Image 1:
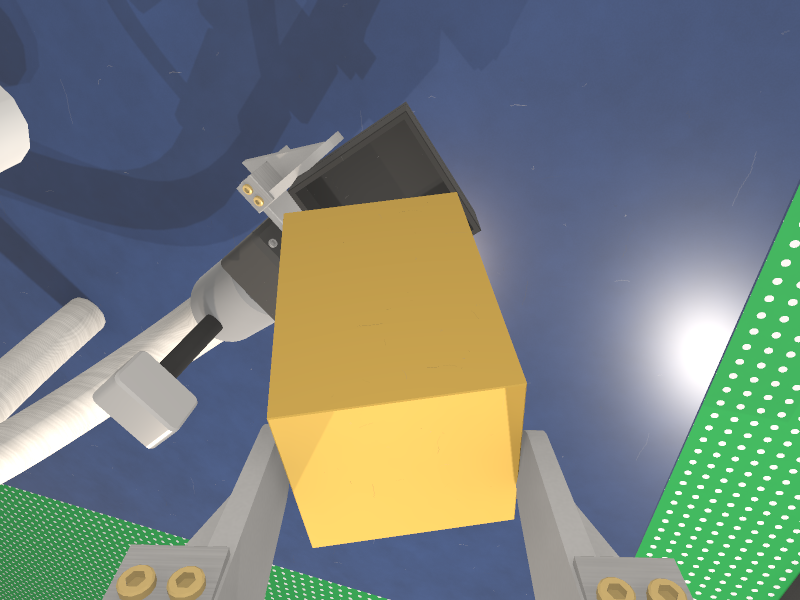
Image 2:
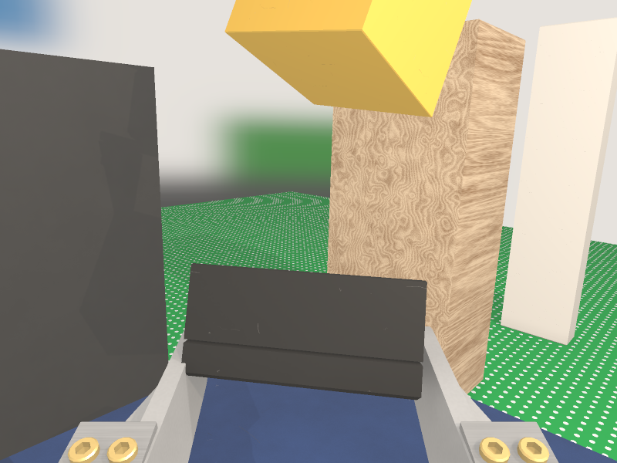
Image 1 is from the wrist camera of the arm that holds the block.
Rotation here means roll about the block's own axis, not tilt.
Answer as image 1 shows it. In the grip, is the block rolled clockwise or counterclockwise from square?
Counterclockwise
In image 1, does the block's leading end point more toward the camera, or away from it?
Away
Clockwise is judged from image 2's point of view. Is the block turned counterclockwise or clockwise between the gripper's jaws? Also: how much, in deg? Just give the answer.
Clockwise, 5.0°
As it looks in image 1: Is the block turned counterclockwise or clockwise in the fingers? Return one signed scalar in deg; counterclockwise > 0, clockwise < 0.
5.0
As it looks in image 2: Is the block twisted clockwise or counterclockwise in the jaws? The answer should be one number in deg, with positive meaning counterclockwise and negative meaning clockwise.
-5.0
